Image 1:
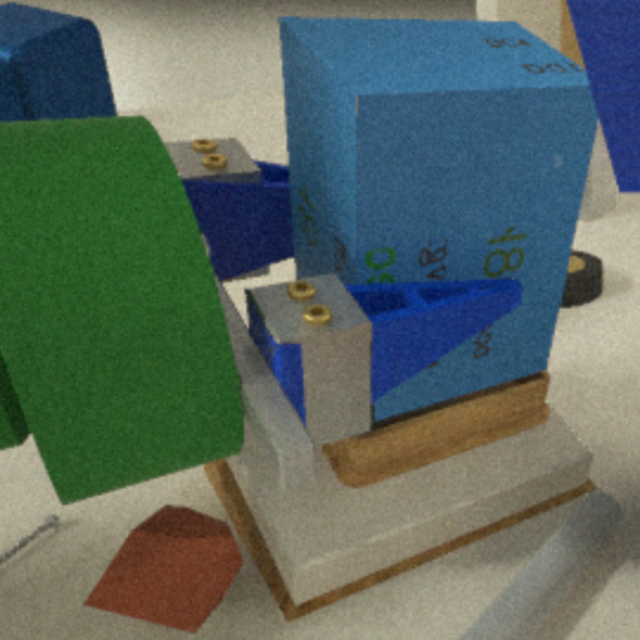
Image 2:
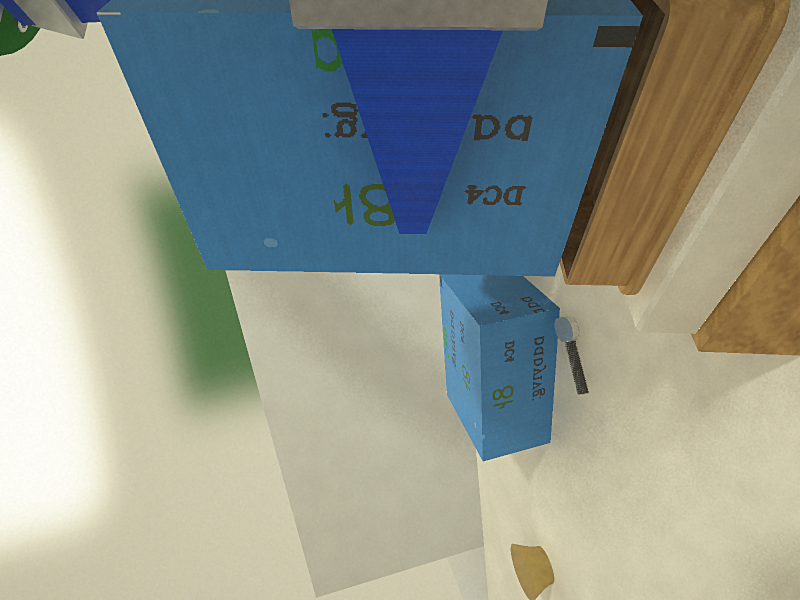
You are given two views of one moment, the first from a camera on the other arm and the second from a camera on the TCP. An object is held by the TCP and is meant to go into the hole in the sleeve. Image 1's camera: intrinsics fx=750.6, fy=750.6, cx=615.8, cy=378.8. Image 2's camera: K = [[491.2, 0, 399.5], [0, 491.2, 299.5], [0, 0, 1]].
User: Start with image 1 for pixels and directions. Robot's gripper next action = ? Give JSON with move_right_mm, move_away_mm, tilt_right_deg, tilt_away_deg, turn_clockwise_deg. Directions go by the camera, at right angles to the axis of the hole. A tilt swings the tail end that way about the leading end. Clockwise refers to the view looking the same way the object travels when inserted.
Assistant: {"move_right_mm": -0.2, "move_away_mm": 0.2, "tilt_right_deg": 0, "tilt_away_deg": 0, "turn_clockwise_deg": 0}

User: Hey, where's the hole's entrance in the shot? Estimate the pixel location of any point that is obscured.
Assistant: (425, 360)

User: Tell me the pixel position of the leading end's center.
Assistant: (426, 353)

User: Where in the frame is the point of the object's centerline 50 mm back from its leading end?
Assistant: (438, 190)

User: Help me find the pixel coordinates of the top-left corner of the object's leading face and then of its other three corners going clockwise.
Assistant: (299, 336), (481, 296), (546, 369), (356, 427)

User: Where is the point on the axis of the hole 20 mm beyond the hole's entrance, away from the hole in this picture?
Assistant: (429, 303)

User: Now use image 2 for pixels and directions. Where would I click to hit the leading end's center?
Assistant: (569, 123)

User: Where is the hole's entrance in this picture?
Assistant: (583, 124)

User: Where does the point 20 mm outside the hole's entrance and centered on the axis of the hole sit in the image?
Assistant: (490, 122)

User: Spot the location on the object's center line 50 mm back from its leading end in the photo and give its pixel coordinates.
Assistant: (338, 120)

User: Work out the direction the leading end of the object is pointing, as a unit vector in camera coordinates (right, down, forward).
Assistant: [1.00, 0.02, -0.02]

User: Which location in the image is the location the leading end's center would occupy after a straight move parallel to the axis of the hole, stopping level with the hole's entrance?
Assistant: (583, 123)

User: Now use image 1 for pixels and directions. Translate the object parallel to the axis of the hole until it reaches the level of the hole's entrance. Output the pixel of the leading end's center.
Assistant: (425, 361)
